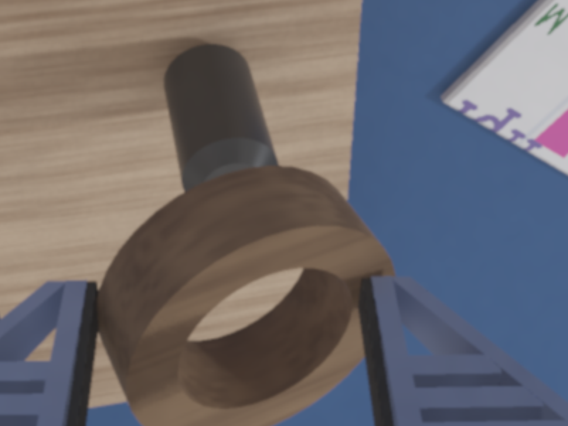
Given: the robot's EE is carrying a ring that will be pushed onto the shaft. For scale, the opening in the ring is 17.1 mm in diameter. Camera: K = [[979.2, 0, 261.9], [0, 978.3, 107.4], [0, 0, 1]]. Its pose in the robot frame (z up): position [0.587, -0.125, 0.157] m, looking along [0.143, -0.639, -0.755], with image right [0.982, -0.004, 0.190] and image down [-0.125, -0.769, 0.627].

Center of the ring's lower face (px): (228, 275)
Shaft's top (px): (233, 187)
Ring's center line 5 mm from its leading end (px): (250, 312)
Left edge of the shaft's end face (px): (201, 194)
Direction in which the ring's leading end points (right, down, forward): [-0.43, -0.56, 0.71]
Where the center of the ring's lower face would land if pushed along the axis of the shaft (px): (201, 149)
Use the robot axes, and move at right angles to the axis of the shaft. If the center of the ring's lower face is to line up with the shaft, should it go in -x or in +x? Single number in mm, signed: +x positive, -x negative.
3
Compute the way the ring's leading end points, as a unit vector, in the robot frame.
[-0.25, -0.02, -0.97]
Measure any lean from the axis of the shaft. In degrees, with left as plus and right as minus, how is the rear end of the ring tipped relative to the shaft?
-15°
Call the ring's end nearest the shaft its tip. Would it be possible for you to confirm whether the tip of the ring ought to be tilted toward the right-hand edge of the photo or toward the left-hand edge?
It ought to be tilted toward the right-hand edge.
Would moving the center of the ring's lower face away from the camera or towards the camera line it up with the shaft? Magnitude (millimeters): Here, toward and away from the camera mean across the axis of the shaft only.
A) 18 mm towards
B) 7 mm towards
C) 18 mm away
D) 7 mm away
D
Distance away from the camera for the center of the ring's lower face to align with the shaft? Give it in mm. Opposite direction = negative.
7
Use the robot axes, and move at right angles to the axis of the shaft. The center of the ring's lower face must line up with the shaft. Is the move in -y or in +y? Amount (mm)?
6 mm -y
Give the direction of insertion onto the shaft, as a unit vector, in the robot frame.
[0.00, 0.00, -1.00]
